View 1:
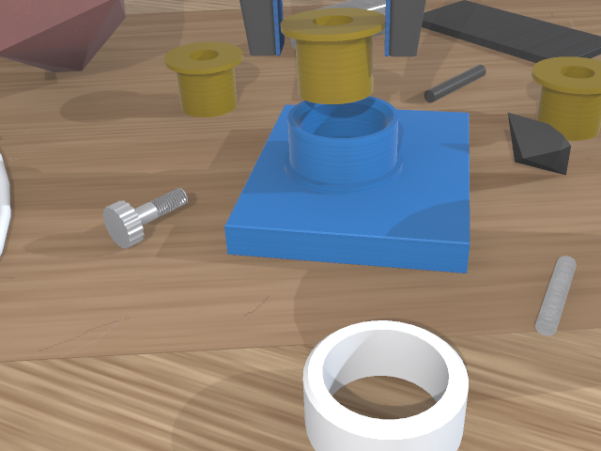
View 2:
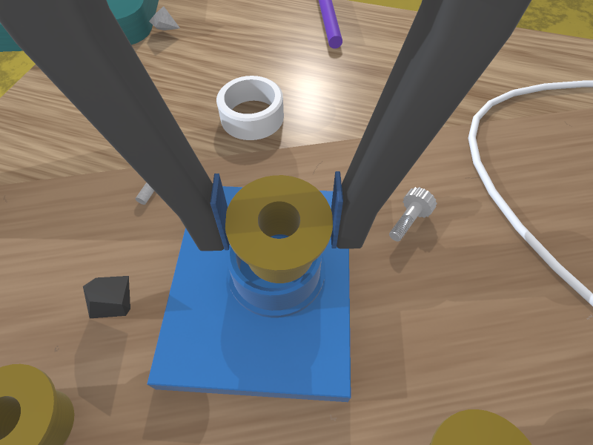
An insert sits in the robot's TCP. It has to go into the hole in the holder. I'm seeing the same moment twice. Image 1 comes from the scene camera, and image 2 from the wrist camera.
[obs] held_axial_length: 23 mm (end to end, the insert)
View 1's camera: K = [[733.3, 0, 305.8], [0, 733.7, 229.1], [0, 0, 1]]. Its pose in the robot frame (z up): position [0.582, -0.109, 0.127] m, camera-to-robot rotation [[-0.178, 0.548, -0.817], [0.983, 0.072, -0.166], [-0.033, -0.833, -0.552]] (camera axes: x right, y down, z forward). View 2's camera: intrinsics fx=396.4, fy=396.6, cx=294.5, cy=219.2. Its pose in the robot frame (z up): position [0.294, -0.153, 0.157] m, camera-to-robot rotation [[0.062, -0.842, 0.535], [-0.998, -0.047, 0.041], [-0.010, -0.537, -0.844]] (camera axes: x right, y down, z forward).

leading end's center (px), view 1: x=335, y=91
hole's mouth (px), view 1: x=342, y=115
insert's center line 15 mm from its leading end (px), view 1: x=334, y=45
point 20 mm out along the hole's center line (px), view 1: x=342, y=56
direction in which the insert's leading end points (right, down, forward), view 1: [0.06, 0.87, 0.49]
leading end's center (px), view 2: x=280, y=250
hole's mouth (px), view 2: x=274, y=249
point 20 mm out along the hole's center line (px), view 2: x=270, y=221
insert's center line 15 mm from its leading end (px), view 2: x=279, y=231
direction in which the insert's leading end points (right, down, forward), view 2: [-0.02, 0.48, 0.88]
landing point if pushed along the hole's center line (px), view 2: x=280, y=259
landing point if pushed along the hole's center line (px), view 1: x=335, y=110
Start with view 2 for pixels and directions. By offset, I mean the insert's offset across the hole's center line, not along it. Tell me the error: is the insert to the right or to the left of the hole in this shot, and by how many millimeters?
To the right, 2 millimeters
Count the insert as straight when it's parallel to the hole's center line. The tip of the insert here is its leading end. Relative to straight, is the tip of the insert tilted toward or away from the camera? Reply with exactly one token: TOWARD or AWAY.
AWAY
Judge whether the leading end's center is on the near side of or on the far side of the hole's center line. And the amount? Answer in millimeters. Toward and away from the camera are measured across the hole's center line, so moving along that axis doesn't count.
4 mm to the near side
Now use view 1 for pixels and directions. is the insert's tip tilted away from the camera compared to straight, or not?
no
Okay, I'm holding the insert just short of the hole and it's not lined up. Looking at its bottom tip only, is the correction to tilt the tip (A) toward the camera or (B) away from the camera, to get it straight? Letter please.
B
